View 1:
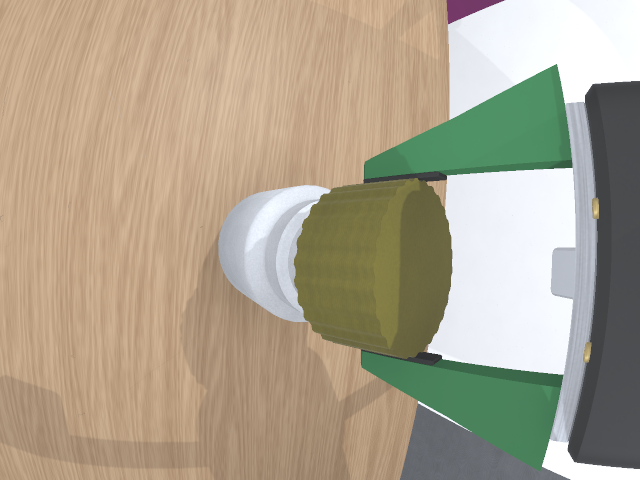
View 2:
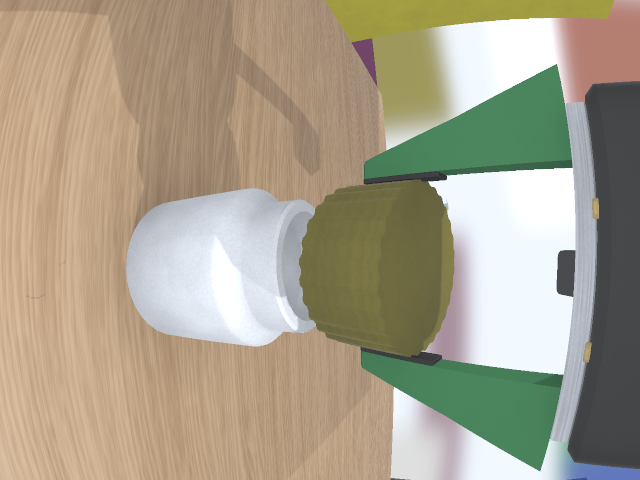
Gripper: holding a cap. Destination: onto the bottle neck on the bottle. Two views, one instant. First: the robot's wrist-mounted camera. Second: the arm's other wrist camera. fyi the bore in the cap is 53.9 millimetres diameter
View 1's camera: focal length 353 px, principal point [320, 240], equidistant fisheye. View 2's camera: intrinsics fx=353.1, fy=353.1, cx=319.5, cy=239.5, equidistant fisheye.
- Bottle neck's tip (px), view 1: [334, 260]
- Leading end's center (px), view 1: [350, 265]
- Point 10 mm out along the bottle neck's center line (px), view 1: [347, 263]
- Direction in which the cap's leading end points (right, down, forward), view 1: [-0.75, -0.01, 0.67]
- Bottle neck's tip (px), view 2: [308, 265]
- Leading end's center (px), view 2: [354, 264]
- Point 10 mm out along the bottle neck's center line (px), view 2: [332, 265]
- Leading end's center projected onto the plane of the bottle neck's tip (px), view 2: [312, 266]
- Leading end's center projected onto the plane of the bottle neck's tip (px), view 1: [326, 259]

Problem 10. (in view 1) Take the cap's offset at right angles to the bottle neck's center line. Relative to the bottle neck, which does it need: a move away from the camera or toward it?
away

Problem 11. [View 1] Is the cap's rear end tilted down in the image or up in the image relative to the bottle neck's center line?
Up

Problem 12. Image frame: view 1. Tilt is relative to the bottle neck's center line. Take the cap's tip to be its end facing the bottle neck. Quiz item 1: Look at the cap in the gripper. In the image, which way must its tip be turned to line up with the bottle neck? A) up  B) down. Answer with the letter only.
A

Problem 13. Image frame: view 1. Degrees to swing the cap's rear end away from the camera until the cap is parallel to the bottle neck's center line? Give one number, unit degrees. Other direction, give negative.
-18

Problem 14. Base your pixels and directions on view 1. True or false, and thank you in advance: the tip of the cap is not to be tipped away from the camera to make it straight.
False

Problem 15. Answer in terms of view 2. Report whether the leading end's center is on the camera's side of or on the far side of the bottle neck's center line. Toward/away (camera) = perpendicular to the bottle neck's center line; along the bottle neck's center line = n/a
Far side

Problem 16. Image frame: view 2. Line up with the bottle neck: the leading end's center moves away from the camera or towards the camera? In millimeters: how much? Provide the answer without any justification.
Towards, 4 mm
